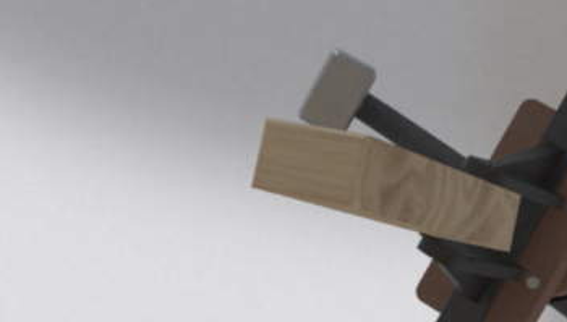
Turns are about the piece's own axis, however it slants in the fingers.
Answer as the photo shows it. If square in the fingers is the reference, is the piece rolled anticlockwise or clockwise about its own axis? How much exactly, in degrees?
anticlockwise, 19°
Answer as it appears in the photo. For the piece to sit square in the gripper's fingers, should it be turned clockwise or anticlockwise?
clockwise
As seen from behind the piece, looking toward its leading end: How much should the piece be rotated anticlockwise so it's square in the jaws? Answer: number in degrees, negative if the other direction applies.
19
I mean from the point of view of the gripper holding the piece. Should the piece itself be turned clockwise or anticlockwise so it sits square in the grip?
anticlockwise
